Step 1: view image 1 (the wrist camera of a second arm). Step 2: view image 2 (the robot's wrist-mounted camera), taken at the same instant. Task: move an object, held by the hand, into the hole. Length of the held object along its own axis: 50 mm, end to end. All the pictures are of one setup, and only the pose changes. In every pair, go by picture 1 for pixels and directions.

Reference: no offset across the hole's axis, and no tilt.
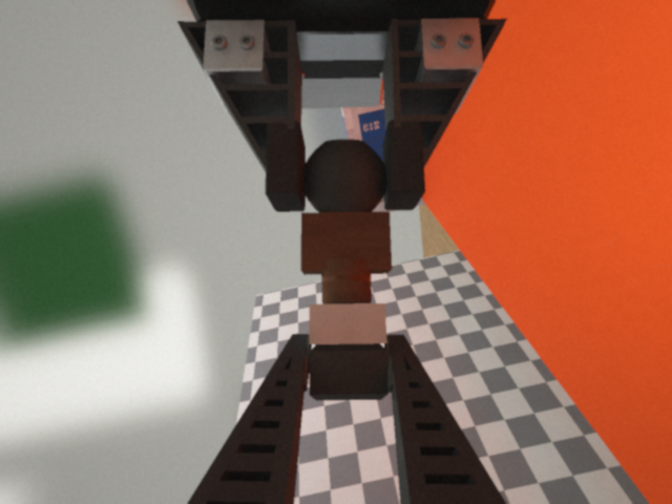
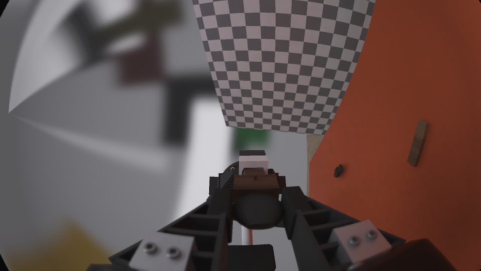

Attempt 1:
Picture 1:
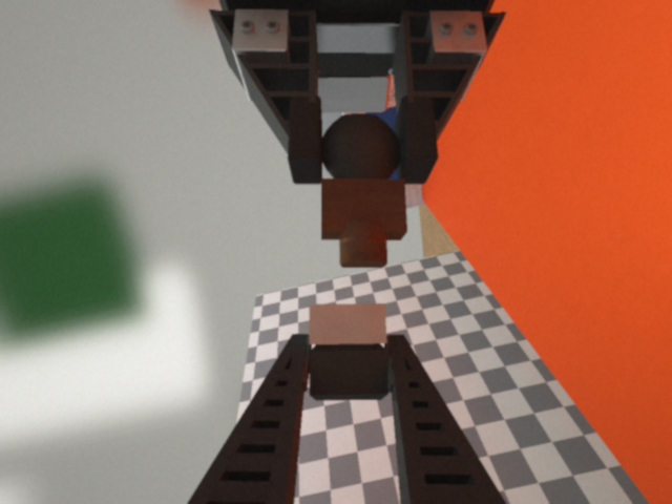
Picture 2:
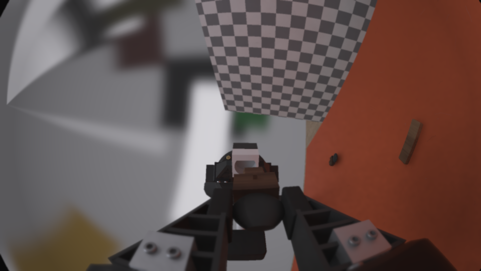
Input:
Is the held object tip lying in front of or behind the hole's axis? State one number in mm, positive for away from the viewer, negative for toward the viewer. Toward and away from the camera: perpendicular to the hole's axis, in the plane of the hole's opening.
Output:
2.8
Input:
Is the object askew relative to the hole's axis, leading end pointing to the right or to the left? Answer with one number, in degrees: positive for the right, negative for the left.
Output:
0
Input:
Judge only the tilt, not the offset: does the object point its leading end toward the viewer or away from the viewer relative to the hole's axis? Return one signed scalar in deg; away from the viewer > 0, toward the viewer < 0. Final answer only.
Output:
-2
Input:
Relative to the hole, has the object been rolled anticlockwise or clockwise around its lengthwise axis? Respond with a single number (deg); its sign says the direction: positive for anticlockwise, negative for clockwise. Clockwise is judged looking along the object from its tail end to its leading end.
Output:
3
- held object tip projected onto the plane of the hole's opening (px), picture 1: (364, 305)
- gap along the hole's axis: 12.1 mm

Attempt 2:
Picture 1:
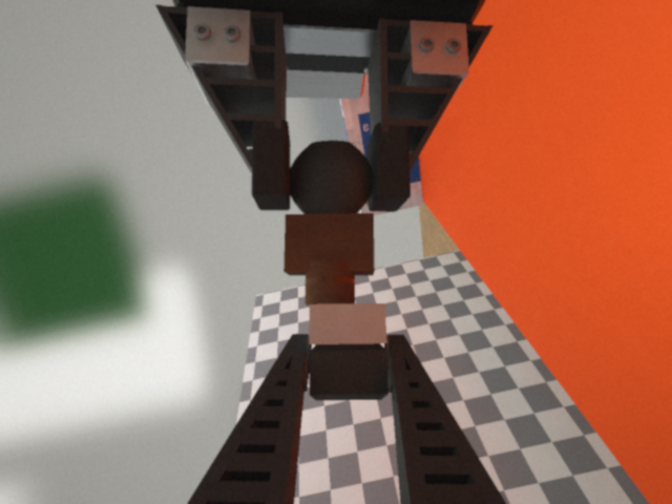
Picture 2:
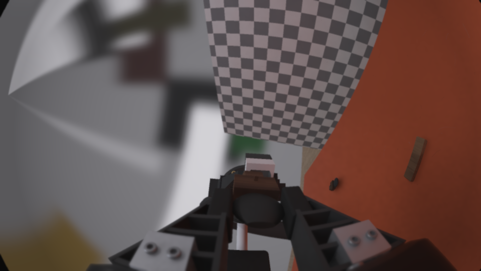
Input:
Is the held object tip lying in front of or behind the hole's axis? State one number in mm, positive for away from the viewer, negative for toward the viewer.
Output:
0.3
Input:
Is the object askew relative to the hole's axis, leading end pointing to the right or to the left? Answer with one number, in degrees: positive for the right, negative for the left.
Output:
-1
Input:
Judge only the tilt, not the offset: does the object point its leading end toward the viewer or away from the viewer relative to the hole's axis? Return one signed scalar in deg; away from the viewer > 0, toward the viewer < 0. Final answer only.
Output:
0
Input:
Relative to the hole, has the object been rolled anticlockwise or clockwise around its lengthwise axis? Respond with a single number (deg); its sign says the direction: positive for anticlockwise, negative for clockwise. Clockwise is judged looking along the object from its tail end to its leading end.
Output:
-3
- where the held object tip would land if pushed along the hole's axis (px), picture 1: (330, 306)
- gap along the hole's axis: 0.2 mm
